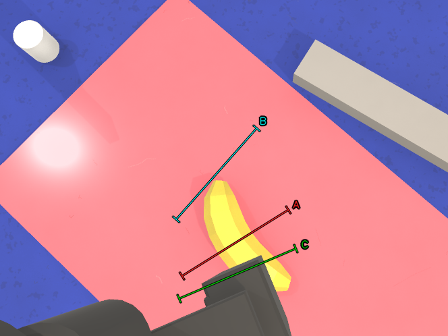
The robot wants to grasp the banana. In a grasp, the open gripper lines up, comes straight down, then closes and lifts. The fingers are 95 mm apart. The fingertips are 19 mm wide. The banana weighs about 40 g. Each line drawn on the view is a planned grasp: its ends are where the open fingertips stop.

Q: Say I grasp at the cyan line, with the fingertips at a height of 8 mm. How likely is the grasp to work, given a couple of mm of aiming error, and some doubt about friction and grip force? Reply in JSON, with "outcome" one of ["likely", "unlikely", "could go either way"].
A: {"outcome": "unlikely"}
